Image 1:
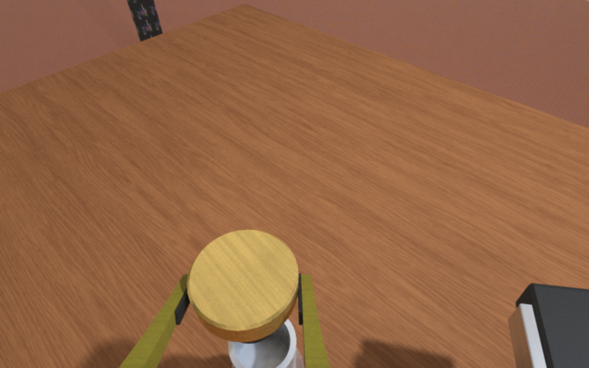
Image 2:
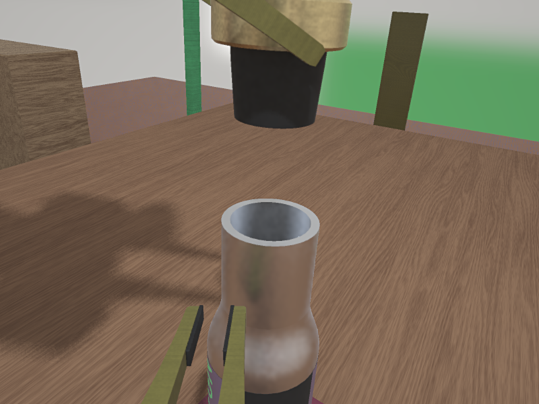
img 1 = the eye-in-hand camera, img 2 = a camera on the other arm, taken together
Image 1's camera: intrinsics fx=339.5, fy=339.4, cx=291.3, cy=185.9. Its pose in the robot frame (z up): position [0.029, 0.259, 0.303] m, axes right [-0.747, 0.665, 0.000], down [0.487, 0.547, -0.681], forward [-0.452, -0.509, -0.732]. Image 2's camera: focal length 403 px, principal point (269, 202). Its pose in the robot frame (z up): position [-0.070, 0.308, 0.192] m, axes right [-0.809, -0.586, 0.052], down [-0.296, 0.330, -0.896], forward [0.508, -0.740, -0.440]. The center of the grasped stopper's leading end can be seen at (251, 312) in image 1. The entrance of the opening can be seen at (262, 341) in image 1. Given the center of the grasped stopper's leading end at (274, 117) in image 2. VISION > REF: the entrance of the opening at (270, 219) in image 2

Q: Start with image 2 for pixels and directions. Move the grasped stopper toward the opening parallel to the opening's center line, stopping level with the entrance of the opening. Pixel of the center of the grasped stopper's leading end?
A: (268, 216)
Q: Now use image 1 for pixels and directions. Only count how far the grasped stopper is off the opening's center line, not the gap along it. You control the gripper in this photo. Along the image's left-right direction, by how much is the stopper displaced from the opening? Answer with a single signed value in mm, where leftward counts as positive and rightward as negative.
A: +2 mm
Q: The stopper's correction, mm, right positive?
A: 2 mm
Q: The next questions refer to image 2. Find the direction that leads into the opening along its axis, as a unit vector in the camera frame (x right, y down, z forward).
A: [-0.05, 0.90, 0.44]
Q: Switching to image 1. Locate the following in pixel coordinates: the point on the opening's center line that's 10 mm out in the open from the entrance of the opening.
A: (261, 334)
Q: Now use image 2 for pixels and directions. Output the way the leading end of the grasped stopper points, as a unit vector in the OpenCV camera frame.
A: [-0.05, 0.90, 0.44]
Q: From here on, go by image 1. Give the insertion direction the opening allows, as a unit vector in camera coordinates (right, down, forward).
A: [0.00, 0.68, 0.73]
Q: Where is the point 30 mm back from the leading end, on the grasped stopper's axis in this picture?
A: (244, 278)
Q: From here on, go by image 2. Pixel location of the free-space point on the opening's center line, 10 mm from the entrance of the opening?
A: (272, 194)
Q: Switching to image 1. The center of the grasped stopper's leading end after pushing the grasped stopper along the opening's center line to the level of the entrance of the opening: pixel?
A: (257, 341)
